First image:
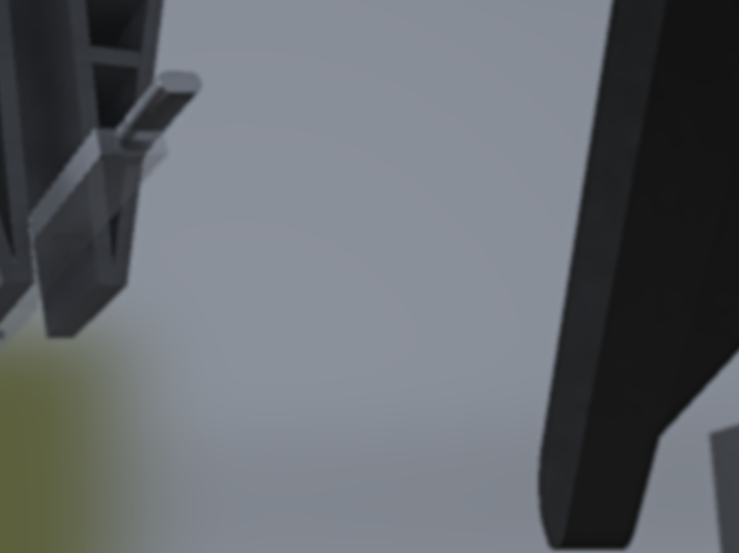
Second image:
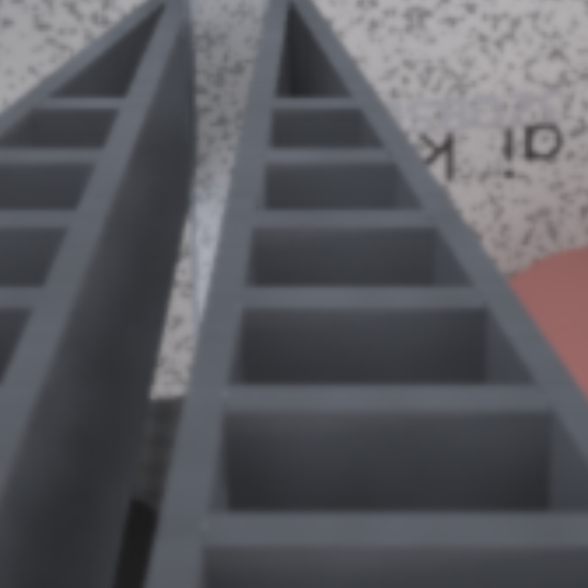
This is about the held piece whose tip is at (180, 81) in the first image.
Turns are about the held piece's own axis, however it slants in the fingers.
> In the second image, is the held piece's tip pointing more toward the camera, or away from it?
away
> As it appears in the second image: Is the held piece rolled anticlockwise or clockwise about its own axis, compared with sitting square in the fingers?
clockwise
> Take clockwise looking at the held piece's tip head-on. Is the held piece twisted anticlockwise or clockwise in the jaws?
anticlockwise
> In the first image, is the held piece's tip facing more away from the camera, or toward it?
toward
